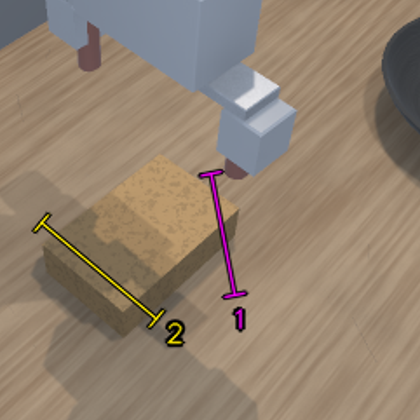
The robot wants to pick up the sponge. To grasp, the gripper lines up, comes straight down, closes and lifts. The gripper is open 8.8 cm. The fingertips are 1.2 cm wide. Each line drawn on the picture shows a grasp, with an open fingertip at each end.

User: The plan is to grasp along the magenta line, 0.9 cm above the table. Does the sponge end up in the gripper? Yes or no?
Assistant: No
